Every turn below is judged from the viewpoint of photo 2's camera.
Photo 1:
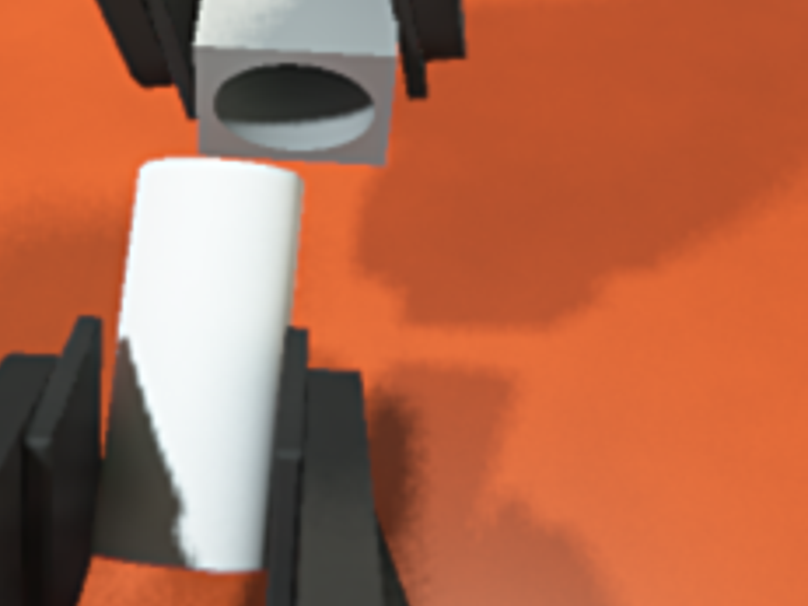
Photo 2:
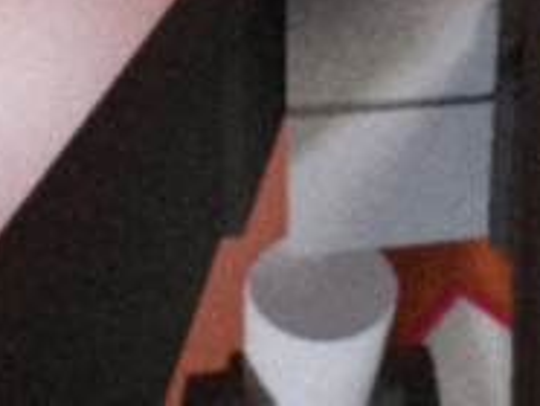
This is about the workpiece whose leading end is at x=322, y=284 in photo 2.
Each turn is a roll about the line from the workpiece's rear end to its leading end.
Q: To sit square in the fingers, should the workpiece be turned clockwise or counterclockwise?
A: Counterclockwise
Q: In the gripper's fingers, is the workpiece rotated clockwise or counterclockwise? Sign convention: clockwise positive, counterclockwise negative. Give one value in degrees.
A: 12
